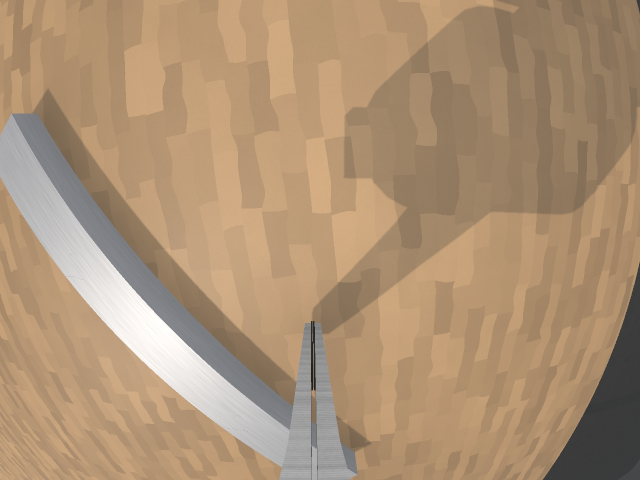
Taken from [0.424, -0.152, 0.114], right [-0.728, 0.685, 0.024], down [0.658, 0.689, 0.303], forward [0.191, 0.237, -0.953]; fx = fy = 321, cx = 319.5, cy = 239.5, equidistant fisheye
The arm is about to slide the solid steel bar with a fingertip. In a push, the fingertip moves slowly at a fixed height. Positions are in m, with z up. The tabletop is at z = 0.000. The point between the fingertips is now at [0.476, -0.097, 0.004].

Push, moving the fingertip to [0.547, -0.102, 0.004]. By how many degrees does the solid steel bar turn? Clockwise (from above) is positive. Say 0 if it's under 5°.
17
